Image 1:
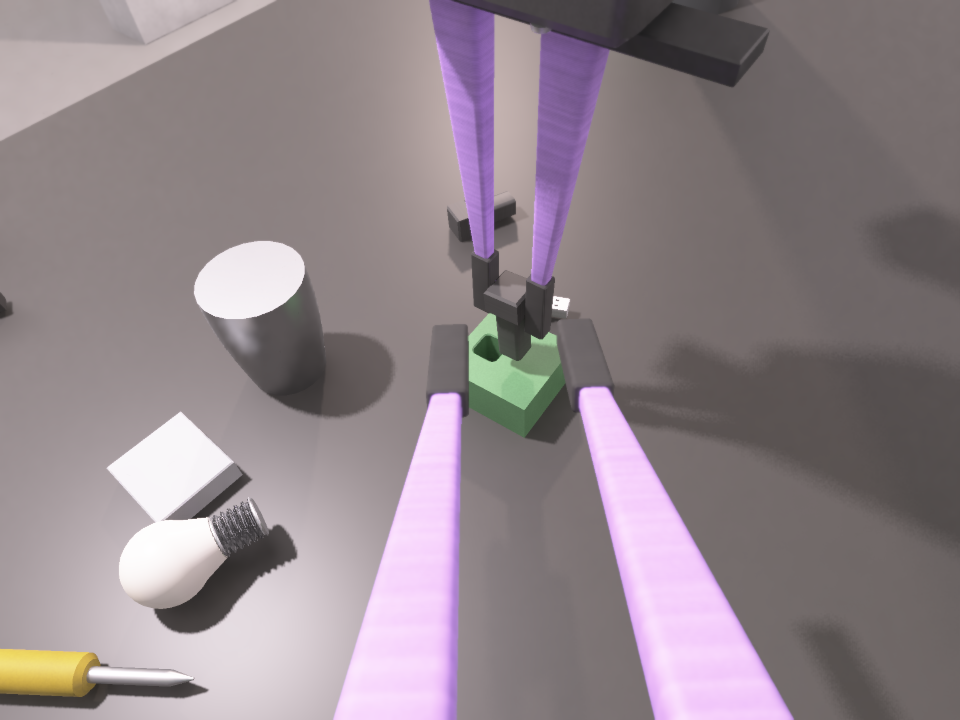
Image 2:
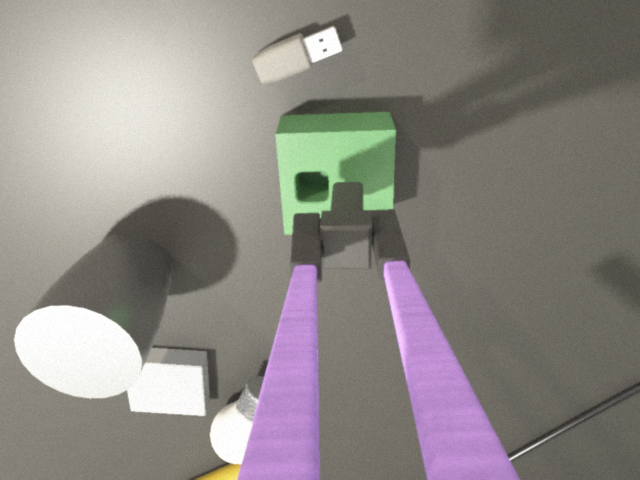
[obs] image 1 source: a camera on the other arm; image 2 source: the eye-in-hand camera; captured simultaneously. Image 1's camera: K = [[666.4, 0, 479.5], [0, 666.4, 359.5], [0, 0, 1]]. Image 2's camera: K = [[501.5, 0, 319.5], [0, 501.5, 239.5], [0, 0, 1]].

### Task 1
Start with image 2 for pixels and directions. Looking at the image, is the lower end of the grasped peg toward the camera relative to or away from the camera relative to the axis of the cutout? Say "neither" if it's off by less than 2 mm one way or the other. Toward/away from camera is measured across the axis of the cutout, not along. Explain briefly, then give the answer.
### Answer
Image 2: leading end at (348, 195), cutout at (312, 187)
Image 1: leading end at (515, 348), cutout at (490, 347)
Let g be the gap along the axis, d the offset away from image 2's camera, and s the offset to the right in image 2
s ≈ 13.2 mm
In image 2 it looks 1.8 mm out along the axis: 0.42 g + 0.9 d - 0.07 s = 1.8
In image 1 it looks -1.2 mm out along the axis: 0.63 g - 0.6 d - 0.49 s = -1.2
Solving: g = 7.8 mm, d = -0.6 mm
Answer: neither
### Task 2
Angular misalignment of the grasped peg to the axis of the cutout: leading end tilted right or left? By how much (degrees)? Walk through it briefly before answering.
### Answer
Leading end at (348, 195)
30 mm back along its center line: (346, 237)
If it were straight, that would be at (350, 237)
The difference has a component of 4.0 px left
At about 3.21 px/mm, that's 4.0 / 3.21 = 1.2 mm
Its rear end leans asin(1.2 / 30) = 2° that way, so its leading end points right
Answer: Right, 2°
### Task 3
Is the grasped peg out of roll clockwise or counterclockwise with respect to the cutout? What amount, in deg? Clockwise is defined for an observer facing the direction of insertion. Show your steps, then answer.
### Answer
Across its leading end, its midline runs from (332, 195) to (363, 195)
Matched to the cutout, that would run from (332, 195) to (363, 195)
So it's rolled about 0°
Answer: 0°
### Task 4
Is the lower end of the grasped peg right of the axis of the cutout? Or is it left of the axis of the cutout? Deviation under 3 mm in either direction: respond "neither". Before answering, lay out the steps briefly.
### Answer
Leading end at (348, 195), cutout at (312, 187)
Gap along the axis ≈ 7.9 mm
Pushed straight in, it lands at (347, 186)
Its miss has a component of 35.0 px right
Scale that way ≈ 2.65 px/mm
Offset = 35.0 / 2.65 = 13.2 mm
Answer: Right
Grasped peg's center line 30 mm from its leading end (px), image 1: (511, 299)
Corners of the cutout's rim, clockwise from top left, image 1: (486, 332), (509, 344), (494, 362), (470, 350)
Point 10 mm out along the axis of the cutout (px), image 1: (489, 332)
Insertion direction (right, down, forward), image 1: [0.05, 0.62, 0.78]
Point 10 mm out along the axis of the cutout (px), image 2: (311, 199)
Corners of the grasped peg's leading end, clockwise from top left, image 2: (332, 182), (363, 181), (363, 209), (333, 209)
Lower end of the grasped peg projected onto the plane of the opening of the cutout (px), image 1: (515, 360)
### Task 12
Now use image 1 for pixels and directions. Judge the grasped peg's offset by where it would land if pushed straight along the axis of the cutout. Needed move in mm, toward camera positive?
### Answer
-7.7 mm
